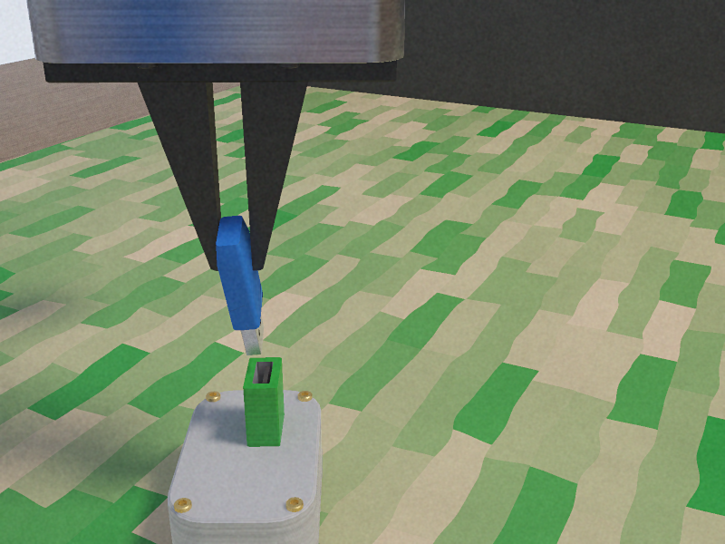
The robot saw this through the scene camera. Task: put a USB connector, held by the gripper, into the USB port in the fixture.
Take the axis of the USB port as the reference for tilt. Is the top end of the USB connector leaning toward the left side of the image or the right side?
Left side
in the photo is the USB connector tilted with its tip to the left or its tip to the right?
right
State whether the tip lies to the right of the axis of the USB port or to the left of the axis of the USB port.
left
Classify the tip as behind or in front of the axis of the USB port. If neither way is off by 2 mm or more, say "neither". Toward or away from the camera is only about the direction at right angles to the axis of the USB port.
behind
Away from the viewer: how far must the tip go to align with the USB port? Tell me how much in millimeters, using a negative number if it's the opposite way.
-4
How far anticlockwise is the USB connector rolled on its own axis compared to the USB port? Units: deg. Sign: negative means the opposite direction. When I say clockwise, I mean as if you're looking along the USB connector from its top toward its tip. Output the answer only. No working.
1
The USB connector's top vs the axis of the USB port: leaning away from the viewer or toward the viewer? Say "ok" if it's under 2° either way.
toward
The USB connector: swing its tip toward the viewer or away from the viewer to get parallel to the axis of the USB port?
toward
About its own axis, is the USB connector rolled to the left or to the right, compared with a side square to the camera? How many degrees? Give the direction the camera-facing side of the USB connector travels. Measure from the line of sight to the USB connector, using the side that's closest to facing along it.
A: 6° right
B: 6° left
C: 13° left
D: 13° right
C
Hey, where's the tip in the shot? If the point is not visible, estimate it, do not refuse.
[255, 341]
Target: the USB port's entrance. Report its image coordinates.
[262, 372]
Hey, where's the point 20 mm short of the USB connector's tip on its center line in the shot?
[243, 291]
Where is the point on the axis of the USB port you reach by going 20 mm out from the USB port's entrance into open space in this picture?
[259, 313]
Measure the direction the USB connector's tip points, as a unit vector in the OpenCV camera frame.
[0.09, 0.77, 0.63]
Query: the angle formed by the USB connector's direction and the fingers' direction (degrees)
16
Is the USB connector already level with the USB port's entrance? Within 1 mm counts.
no
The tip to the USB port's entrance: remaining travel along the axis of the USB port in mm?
8 mm
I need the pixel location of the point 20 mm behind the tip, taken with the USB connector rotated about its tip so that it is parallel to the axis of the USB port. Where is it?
[251, 281]
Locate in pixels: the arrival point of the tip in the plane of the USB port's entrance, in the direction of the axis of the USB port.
[256, 365]
